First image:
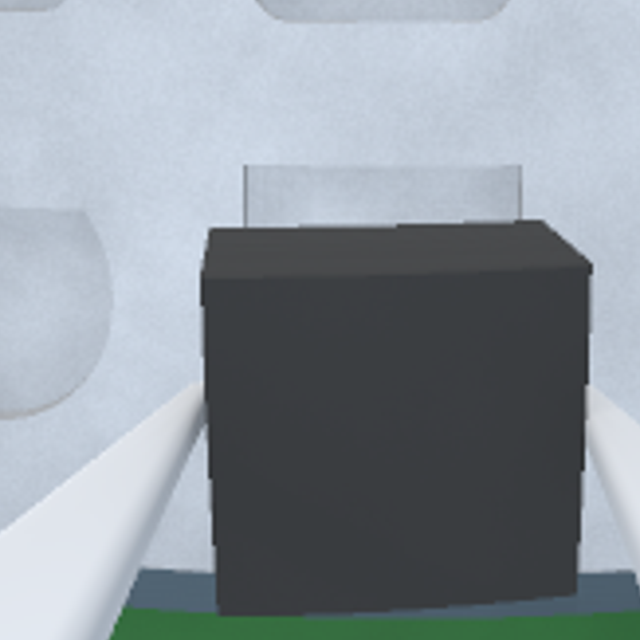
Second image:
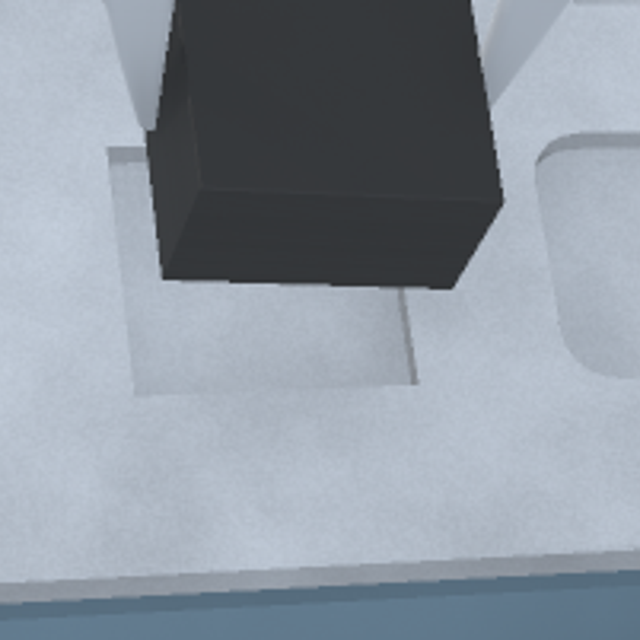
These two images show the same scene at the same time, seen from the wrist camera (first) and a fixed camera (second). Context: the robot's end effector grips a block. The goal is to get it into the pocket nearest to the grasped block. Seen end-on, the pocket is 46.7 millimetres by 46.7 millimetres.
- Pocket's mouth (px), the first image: (382, 301)
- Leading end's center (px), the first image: (378, 381)
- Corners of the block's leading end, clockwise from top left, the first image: (209, 226), (541, 219), (532, 512), (221, 528)
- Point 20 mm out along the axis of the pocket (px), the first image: (380, 337)
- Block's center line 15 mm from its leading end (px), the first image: (390, 421)
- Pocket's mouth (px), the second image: (261, 264)
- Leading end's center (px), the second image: (290, 155)
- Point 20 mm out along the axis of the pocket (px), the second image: (276, 198)
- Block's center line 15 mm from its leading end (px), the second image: (316, 99)
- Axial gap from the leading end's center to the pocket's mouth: 34.9 mm
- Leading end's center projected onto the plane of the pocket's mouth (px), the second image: (262, 274)
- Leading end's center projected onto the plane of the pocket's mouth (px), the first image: (383, 311)

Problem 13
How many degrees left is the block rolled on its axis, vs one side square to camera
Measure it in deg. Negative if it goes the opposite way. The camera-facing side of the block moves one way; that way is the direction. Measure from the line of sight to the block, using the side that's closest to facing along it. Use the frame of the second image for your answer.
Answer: -28

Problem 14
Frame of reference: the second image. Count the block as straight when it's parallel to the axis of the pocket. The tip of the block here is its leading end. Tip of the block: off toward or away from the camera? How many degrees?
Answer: Toward, 2°

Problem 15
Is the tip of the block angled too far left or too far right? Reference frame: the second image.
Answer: Too far left

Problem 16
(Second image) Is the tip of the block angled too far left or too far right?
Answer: Too far left

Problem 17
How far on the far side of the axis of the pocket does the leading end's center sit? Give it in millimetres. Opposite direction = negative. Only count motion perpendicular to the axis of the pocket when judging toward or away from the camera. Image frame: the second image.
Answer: -1.7
